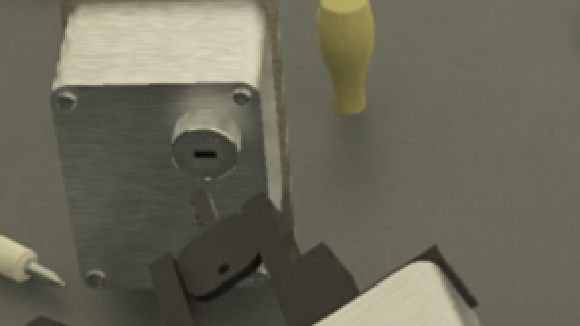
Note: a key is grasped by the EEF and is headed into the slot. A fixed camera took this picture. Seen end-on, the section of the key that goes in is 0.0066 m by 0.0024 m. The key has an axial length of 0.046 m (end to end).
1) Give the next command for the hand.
Tilt the key's tail end 16° left and 5° to the far side, pivoting on its leading end. Turn it 28° clockwise, as seen from its tail end. Move the key 0.8 mm right. Then slide it straight in.
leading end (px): (197, 193)
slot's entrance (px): (205, 154)
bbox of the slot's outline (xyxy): [193, 150, 216, 157]
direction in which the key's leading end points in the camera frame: [-0.26, -0.59, 0.76]
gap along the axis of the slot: 19.9 mm
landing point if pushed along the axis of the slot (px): (202, 154)
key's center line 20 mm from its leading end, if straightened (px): (192, 235)
